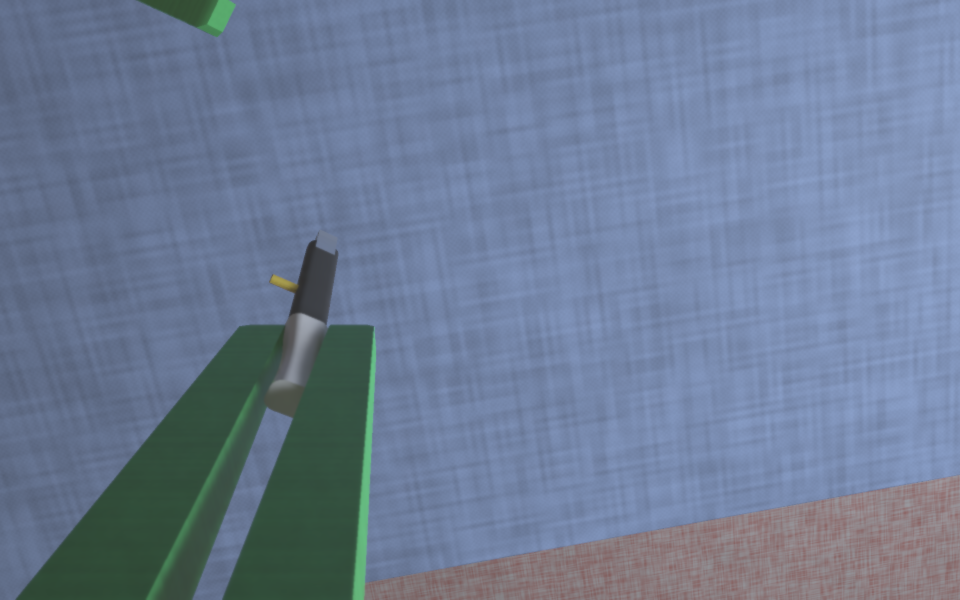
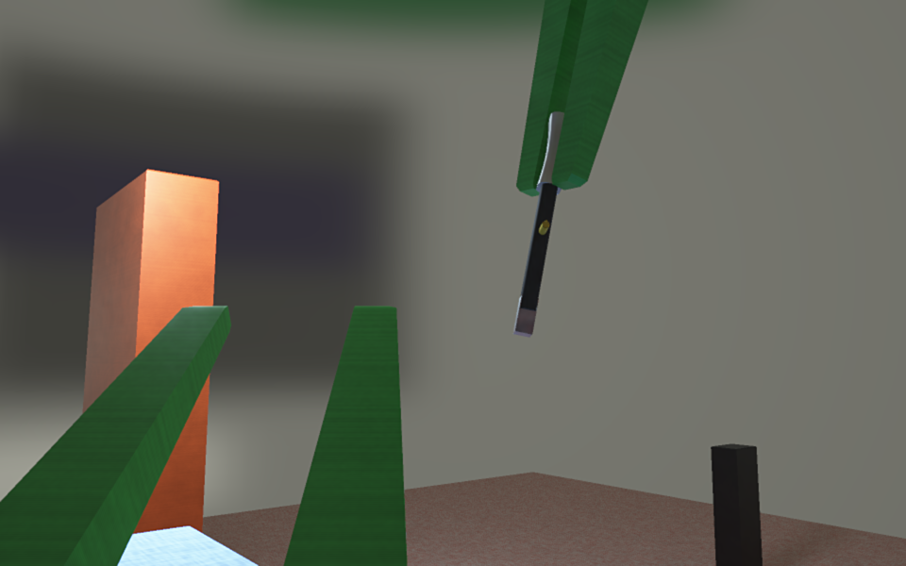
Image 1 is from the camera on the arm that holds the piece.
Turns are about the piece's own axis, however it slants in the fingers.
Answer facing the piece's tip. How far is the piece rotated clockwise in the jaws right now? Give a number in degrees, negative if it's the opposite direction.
-30.2
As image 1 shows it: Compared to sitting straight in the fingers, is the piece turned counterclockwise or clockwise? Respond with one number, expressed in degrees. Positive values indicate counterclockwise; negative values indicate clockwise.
-30.2
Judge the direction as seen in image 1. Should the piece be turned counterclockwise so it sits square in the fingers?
yes
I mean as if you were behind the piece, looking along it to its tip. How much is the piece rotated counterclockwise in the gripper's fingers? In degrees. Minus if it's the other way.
-30.2
